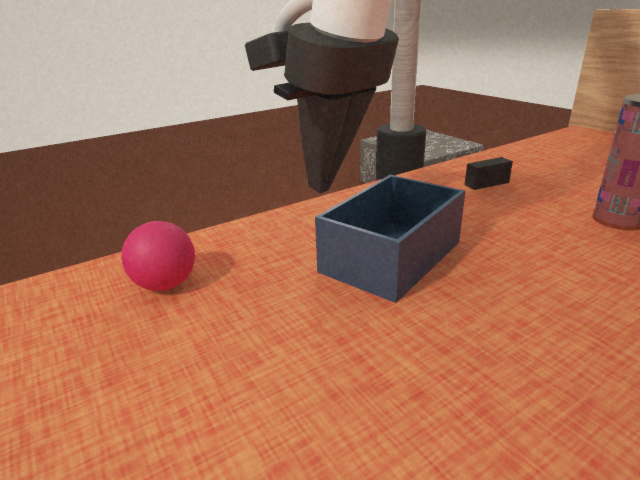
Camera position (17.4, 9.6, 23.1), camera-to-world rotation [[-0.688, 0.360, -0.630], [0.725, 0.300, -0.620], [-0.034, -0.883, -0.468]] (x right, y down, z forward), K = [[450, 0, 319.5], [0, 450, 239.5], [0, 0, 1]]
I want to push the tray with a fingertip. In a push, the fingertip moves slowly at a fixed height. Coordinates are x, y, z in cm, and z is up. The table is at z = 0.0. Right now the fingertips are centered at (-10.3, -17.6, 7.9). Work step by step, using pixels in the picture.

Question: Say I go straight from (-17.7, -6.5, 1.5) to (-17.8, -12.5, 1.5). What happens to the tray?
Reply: Center of mass: (392, 236)
Path: (460, 257) to (407, 237)
Looking along the push, its line passes 2.1 cm right of the center of mass.
Pushing on the right turns it counterclockwise.
Answer: It slides, and turns counterclockwise by about 20° (seen from above).
